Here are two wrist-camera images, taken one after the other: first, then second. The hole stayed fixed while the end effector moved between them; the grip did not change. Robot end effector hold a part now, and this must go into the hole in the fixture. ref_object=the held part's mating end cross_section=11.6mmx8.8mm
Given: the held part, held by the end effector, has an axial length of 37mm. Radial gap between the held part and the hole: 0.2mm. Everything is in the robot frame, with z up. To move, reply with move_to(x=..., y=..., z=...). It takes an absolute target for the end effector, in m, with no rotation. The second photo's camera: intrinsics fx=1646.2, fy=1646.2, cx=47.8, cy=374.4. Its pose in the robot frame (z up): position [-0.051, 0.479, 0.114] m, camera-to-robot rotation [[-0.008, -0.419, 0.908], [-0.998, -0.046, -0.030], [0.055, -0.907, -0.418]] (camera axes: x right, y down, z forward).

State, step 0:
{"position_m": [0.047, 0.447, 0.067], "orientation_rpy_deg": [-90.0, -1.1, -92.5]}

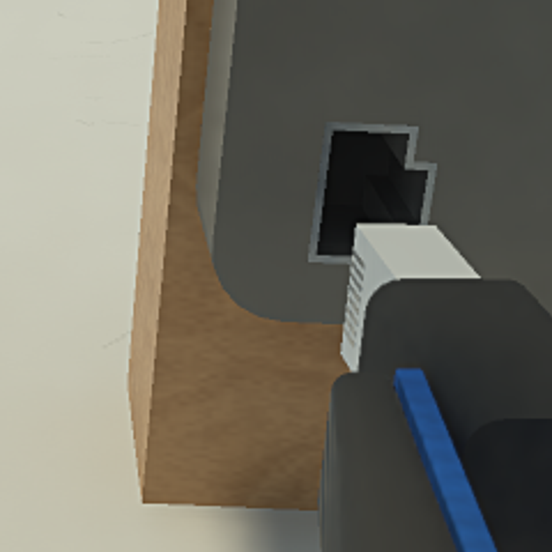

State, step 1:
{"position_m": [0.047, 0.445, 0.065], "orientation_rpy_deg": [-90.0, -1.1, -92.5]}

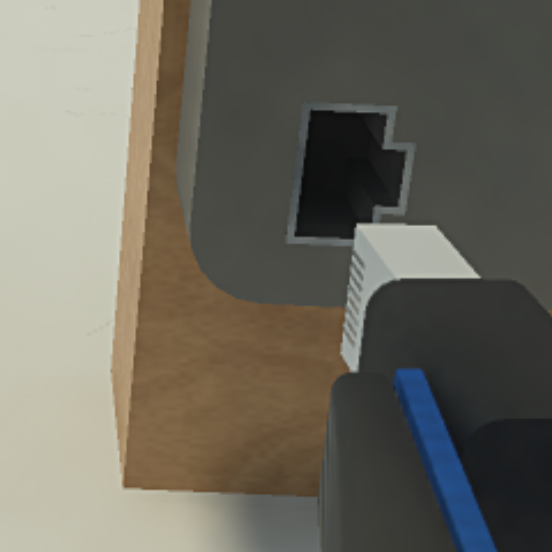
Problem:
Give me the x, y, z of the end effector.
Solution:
[0.047, 0.445, 0.065]

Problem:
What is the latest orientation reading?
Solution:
[-90.0, -1.1, -92.5]
